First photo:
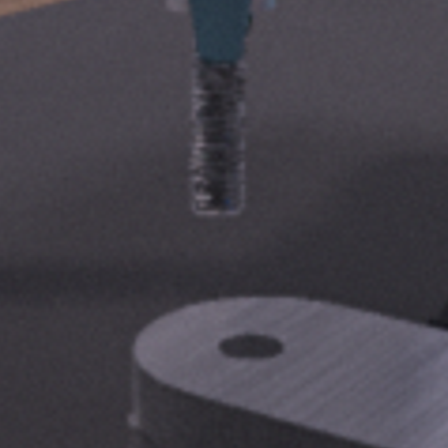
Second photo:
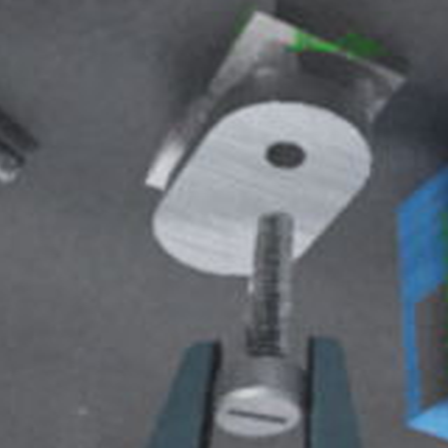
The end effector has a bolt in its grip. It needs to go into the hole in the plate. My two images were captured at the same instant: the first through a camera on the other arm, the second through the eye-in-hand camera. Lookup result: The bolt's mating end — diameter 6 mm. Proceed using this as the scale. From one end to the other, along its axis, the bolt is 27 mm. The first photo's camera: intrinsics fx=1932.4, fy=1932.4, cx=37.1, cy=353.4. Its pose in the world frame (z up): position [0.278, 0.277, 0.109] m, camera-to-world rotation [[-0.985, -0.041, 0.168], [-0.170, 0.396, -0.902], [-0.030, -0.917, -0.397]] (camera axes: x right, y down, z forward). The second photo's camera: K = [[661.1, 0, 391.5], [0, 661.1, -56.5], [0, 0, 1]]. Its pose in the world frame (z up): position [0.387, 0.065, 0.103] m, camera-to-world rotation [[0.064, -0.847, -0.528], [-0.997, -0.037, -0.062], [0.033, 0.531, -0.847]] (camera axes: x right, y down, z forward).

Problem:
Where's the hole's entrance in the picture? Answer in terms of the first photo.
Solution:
[251, 346]
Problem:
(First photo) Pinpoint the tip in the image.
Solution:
[217, 209]
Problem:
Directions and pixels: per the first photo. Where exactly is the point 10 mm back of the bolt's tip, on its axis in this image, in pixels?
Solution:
[218, 120]
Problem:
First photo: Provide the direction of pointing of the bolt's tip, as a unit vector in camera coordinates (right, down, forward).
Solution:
[0.02, 0.93, 0.37]
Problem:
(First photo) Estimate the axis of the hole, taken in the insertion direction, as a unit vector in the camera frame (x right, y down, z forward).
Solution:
[0.03, 0.92, 0.40]
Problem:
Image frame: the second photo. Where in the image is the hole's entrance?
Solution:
[285, 155]
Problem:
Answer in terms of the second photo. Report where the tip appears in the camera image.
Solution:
[275, 221]
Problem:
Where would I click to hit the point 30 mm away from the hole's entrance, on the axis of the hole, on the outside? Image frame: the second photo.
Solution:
[263, 325]
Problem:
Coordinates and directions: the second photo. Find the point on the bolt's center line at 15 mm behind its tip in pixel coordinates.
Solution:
[267, 319]
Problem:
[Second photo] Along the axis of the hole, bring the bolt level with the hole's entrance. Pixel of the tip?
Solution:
[286, 140]
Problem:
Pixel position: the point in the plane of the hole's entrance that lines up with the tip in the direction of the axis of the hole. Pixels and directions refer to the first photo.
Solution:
[216, 344]
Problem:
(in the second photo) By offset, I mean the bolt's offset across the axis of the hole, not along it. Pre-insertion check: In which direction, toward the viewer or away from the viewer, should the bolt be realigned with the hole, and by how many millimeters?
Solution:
Away from the viewer, 4 mm
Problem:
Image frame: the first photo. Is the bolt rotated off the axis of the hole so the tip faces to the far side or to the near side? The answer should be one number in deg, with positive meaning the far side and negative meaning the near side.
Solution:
-2
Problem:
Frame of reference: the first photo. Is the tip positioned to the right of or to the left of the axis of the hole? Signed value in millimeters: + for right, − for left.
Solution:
-4
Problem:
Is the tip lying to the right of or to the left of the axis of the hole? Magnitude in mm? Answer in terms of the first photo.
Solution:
left, 4 mm
